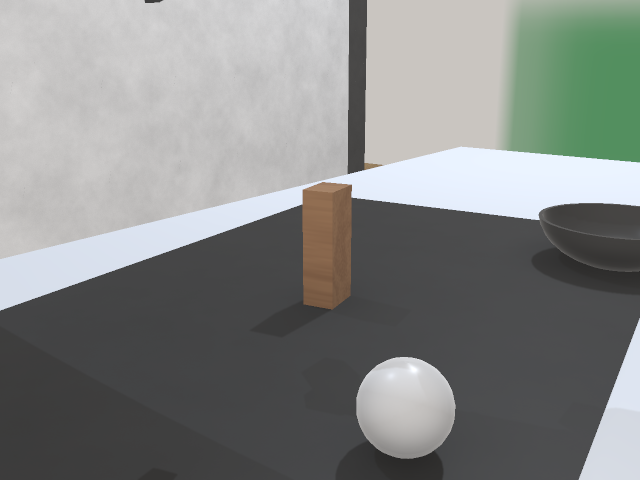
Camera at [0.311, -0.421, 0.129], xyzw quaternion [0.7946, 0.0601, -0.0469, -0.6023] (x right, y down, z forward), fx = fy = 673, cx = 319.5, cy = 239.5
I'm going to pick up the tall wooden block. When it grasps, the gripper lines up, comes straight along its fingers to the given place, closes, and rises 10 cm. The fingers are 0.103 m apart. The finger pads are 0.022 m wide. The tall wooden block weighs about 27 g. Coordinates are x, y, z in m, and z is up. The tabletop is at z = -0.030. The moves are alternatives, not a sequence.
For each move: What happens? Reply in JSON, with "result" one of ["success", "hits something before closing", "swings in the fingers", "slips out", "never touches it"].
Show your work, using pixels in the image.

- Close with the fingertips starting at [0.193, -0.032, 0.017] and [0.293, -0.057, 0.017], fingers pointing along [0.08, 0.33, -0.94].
Open fingertips: [227, 239] and [386, 257]
Their height above the table: 0.047 m
Way in: clear.
Between the pads: nothing. They close 0.015 m to the side of it.
Answer: {"result": "never touches it"}

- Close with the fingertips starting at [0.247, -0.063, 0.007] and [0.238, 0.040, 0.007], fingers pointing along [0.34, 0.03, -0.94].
Open fingertips: [305, 273] and [317, 227]
Their height above the table: 0.037 m
Way in: clear.
The fingers overlap it by 0.038 m from their tips.
Width at the pads: 0.032 m
Once gripped, the pads press on it about 10° from head-on.
Weight: about 27 g
Center of mass: [327, 244]
The pads can hold that.
Answer: {"result": "success"}
